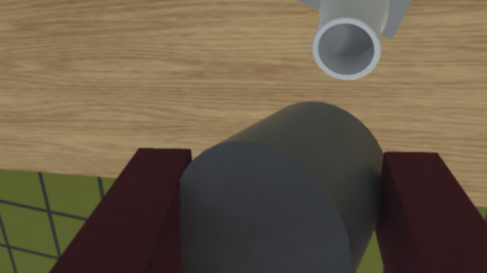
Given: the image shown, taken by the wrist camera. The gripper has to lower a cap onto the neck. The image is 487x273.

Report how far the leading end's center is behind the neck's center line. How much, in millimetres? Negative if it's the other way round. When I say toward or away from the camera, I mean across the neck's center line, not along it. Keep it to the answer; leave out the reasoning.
1
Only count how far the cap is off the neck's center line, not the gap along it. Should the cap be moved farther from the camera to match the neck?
No
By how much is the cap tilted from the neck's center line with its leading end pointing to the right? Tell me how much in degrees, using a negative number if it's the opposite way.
14
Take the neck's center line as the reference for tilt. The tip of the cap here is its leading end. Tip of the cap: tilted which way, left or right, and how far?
14° to the right
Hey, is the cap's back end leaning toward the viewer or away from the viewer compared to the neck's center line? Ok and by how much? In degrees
toward, 14°
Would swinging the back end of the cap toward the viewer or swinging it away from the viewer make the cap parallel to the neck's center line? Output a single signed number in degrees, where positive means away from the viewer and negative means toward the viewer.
14
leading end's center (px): [317, 170]
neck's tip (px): [345, 49]
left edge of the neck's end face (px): [312, 42]
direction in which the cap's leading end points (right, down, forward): [0.42, -0.07, 0.91]
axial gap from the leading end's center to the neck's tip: 48 mm
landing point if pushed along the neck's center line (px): [343, 51]
